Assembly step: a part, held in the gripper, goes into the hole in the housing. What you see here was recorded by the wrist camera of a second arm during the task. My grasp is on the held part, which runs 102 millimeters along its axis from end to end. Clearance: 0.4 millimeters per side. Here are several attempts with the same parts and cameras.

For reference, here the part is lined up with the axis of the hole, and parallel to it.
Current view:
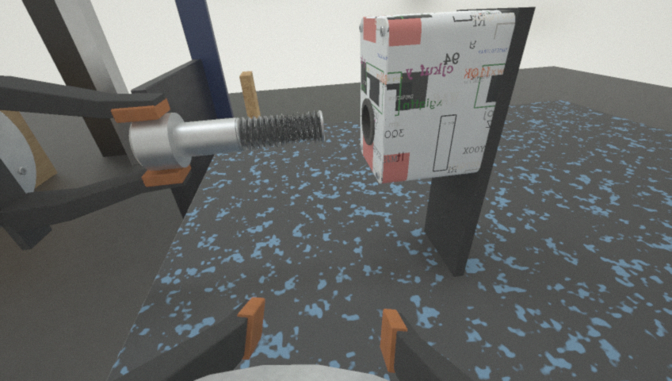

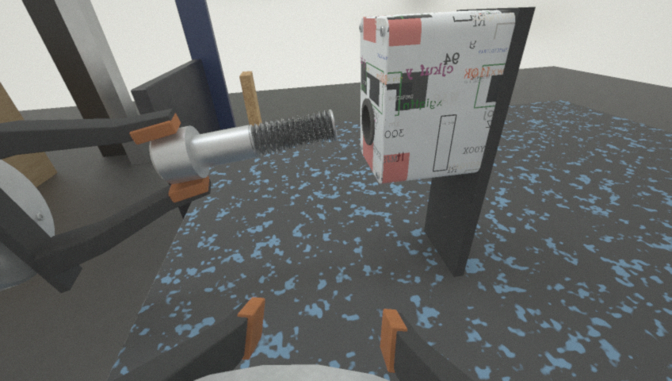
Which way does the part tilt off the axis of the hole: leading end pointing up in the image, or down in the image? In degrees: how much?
up, 5°
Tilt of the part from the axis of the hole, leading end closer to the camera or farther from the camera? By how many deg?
closer, 1°
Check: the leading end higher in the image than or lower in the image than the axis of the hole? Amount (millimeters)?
higher, 0.1 mm
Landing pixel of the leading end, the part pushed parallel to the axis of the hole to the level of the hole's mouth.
(366, 122)

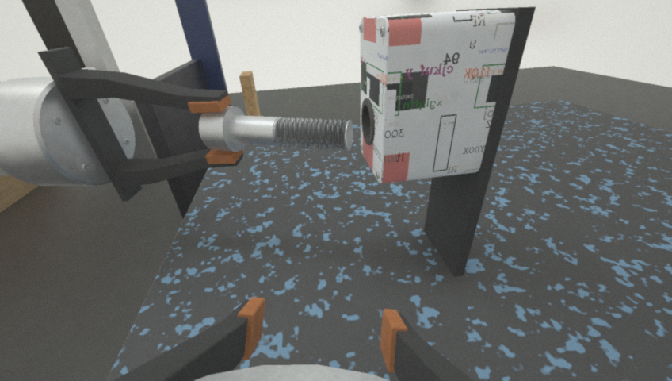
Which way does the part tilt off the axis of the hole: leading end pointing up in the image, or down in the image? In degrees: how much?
down, 8°
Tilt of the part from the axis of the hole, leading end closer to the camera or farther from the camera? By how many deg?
closer, 22°
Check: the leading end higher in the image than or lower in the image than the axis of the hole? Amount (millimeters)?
lower, 7.2 mm
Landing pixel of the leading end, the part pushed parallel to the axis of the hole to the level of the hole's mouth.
(364, 134)

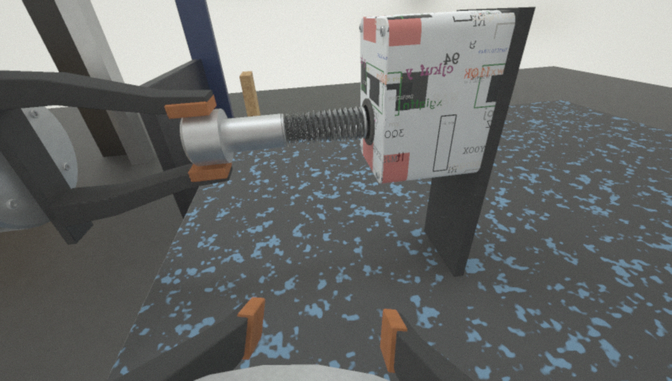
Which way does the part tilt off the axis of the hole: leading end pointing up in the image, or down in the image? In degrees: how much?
0°
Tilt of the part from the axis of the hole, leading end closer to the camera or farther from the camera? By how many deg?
0°
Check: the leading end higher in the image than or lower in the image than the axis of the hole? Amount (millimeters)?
higher, 0.1 mm
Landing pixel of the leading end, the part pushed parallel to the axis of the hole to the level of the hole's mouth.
(366, 122)

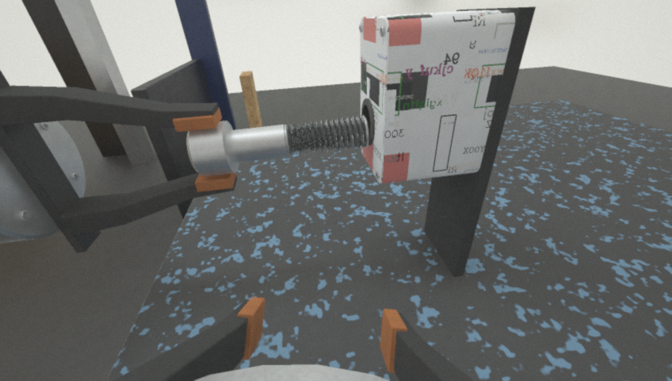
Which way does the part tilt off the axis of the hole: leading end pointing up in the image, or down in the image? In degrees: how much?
up, 1°
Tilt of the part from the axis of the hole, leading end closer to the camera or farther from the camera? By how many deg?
closer, 2°
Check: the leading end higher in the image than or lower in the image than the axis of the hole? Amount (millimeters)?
lower, 5.4 mm
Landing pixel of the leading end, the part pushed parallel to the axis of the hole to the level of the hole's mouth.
(366, 131)

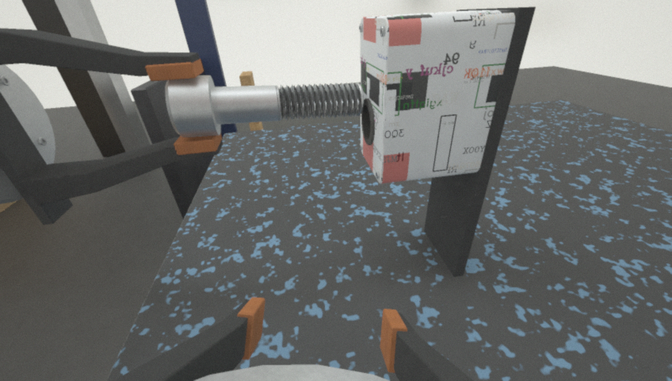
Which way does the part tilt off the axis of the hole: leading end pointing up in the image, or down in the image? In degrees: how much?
down, 2°
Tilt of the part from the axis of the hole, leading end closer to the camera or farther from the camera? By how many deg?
farther, 7°
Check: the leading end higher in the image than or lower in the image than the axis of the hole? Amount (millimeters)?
higher, 13.8 mm
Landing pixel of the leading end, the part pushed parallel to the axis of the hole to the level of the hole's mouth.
(363, 99)

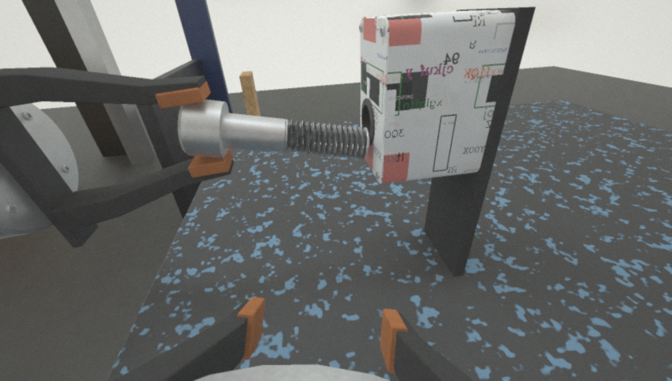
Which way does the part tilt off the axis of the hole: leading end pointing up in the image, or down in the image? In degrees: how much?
down, 11°
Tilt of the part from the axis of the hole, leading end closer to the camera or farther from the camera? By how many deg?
farther, 4°
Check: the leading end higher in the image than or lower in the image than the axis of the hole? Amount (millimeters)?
lower, 12.8 mm
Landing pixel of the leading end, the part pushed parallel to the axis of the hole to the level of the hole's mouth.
(368, 143)

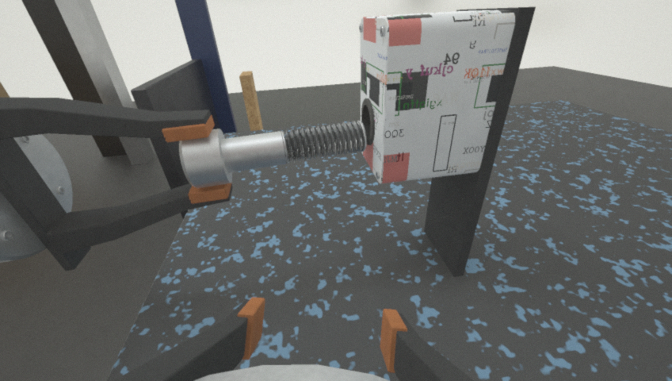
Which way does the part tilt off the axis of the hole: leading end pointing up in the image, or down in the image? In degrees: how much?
up, 2°
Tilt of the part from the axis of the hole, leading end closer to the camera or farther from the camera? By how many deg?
farther, 5°
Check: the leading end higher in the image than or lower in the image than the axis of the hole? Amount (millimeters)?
lower, 8.0 mm
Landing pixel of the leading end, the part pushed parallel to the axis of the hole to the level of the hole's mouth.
(366, 135)
